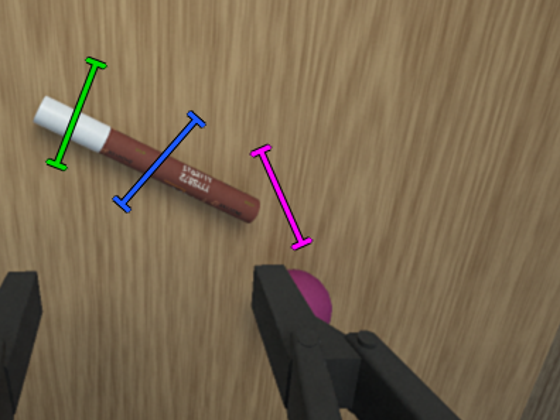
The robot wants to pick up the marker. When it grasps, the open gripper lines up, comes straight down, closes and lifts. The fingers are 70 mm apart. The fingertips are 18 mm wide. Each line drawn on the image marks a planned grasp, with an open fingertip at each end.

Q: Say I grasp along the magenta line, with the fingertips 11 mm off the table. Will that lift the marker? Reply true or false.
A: false
